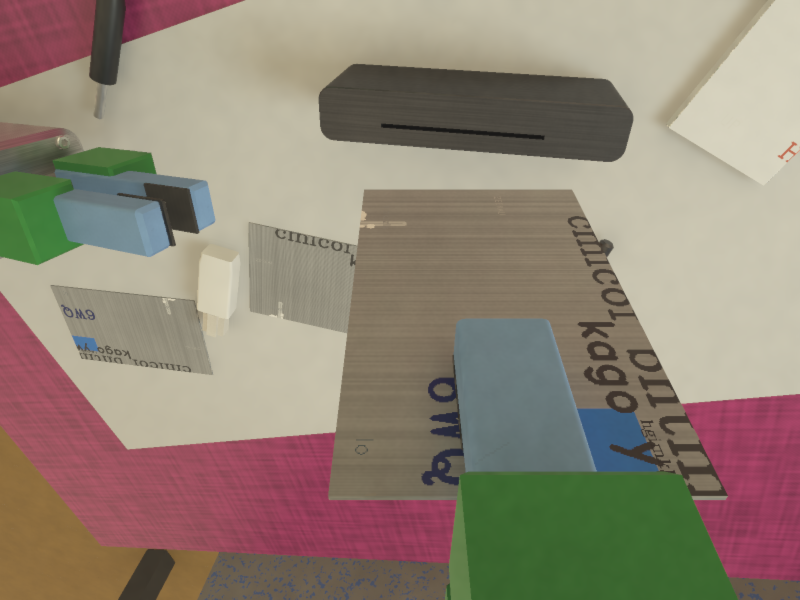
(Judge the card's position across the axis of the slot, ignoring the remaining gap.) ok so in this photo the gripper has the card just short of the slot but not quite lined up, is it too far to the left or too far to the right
too far to the right
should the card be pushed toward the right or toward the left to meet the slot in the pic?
toward the left
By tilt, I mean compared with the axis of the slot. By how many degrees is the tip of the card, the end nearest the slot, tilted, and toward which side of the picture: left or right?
9.7° to the left
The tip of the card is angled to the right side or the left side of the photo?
It is angled to the left side.
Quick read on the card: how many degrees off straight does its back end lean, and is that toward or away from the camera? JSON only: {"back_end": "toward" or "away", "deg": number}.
{"back_end": "away", "deg": 4.0}
